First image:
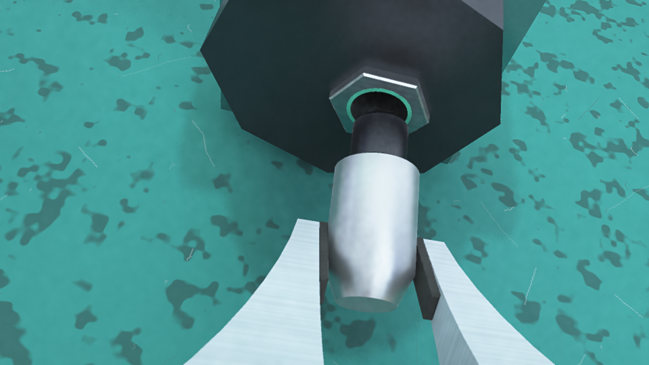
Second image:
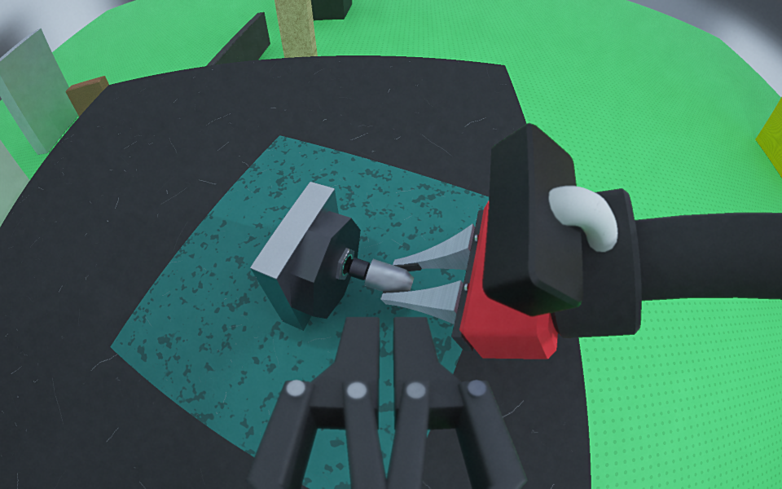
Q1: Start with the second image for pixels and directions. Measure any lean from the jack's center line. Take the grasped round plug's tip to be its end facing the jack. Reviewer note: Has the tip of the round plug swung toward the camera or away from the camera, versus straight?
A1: The tip has swung 9° toward the camera.
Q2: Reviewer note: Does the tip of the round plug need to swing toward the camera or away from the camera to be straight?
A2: The tip needs to swing 9° away from the camera.
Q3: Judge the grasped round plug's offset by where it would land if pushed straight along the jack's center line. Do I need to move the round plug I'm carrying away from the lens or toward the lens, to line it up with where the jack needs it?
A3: I need to move it toward the lens.
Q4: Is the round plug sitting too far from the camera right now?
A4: Yes
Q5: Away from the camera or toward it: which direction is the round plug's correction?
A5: Toward the camera.
